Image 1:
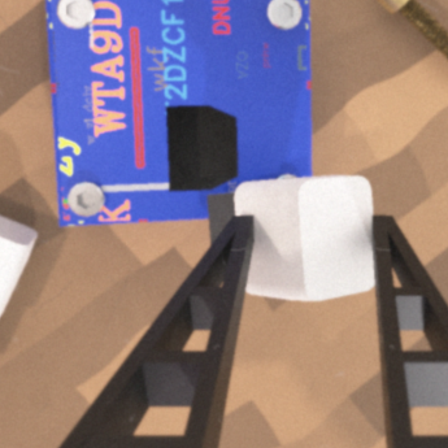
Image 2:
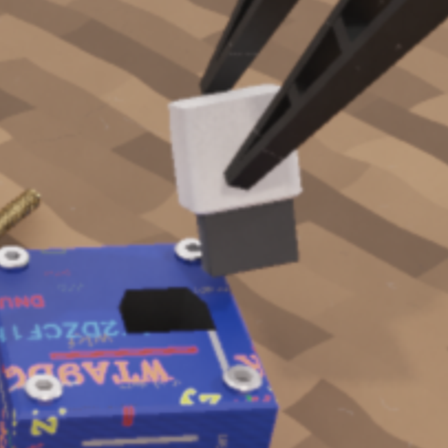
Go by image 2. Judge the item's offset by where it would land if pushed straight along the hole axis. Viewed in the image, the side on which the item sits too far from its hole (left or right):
Right
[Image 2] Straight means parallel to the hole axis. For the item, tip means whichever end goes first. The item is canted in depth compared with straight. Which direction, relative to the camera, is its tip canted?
Toward the camera
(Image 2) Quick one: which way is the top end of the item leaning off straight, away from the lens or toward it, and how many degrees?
Away from the lens, 23°
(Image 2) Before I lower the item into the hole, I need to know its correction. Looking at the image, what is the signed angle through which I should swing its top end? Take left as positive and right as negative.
-17°
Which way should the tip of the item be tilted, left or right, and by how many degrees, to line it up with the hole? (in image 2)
Left, 17 degrees
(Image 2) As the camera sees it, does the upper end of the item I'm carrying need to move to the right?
Yes
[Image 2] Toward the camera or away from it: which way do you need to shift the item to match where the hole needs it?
Toward
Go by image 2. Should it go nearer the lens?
Yes
